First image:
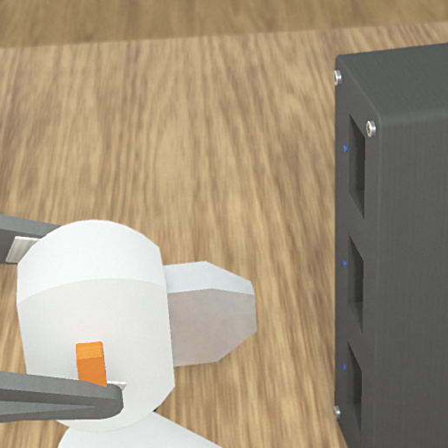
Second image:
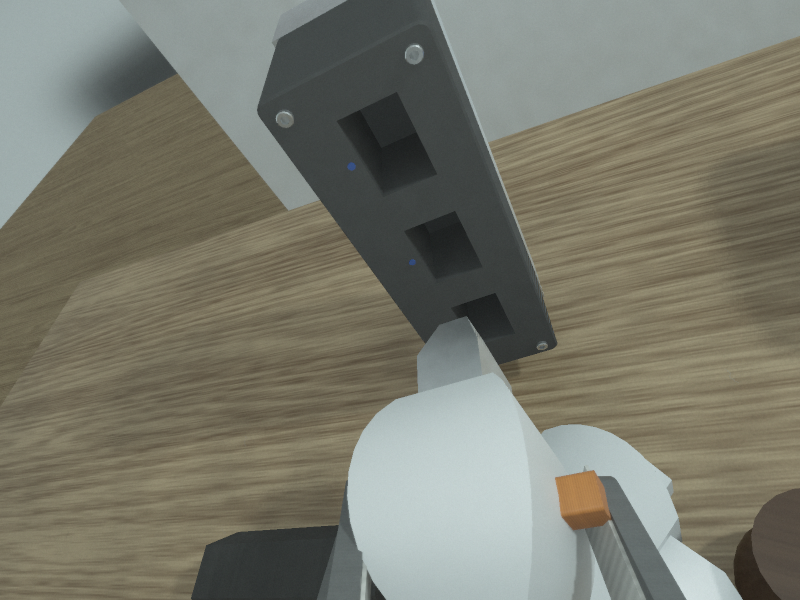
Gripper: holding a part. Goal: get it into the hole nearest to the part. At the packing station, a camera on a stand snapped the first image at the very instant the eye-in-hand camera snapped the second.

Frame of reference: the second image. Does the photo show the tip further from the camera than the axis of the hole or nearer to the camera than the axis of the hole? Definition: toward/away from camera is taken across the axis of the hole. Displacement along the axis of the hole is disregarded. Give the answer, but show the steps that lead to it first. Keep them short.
The second image: tip at x=461, y=332, hole at x=444, y=249
The first image: tip at x=253, y=306, hole at x=355, y=283
Let g be the gap along the axis, d the offset away from the second image's camera, and s the offset to the right in the second image
s ≈ 1.0 mm
In the second image it looks 22.0 mm out along the axis: 0.68 g + 0.74 d = 22.0
In the first image it looks 28.9 mm out along the axis: 0.97 g + 0.17 d - 0.15 s = 28.9
Solving: g = 29.5 mm, d = 2.6 mm
Answer: Further

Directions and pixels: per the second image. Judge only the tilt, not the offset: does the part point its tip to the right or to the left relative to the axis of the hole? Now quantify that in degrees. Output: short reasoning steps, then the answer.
Tip at x=461, y=332
50 mm back along its center line: x=484, y=537
If it were straight, that would be at x=494, y=535
The difference has a component of 10.1 px to the left
At about 5.18 px/mm, that's 10.1 / 5.18 = 1.9 mm
Its back end leans asin(1.9 / 50) = 2° that way, so its tip points to the right
Answer: Right, 2 deg

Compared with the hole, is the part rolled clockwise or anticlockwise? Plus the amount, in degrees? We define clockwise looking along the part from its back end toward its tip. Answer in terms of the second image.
Anticlockwise, 3 deg

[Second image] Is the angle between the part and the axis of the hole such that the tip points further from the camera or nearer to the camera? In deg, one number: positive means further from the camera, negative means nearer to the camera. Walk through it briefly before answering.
Tip at x=461, y=332
50 mm back along its center line: x=484, y=537
If it were straight, that would be at x=494, y=535
The difference has a component of 1.3 px further from the camera
At about 1.62 px/mm, that's 1.3 / 1.62 = 0.8 mm
Its back end leans asin(0.8 / 50) = 1° that way, so its tip points nearer to the camera
Answer: -1

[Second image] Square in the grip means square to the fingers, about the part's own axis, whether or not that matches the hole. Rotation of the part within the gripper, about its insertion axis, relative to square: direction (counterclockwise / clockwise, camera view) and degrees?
counterclockwise, 27°

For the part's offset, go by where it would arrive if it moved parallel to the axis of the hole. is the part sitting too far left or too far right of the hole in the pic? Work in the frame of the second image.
too far right

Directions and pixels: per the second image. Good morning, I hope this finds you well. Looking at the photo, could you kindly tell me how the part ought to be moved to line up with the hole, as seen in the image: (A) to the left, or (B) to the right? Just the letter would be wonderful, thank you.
A
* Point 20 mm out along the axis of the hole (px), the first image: x=285, y=292
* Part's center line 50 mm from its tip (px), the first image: x=75, y=326
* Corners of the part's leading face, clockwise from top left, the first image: x=250, y=281, x=255, y=295, x=256, y=331, x=252, y=317
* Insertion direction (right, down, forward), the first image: [0.99, -0.12, 0.10]
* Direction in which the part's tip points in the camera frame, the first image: [0.99, -0.11, 0.06]
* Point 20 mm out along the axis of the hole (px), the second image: x=452, y=299
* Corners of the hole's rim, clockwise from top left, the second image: x=403, y=231, x=455, y=210, x=482, y=267, x=435, y=283
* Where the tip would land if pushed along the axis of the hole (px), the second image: x=449, y=256
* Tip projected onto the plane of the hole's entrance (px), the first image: x=355, y=292

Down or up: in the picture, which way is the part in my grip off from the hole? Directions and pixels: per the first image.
down

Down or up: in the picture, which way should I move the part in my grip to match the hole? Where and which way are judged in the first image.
up
